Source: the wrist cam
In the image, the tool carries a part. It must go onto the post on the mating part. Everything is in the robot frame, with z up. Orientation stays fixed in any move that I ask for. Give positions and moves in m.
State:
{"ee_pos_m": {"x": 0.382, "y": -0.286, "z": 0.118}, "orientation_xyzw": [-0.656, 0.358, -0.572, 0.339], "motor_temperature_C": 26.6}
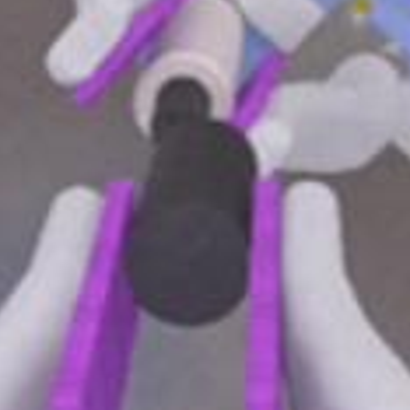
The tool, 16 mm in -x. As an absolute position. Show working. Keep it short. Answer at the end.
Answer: Now at {"x": 0.382, "y": -0.286, "z": 0.118}
Move by {"x": -0.016, "y": 0.000, "z": 0.000}
x: 0.382 - 0.016 = 0.366
y: -0.286 + 0.000 = -0.286
z: 0.118 + 0.000 = 0.118
So: {"x": 0.366, "y": -0.286, "z": 0.118}
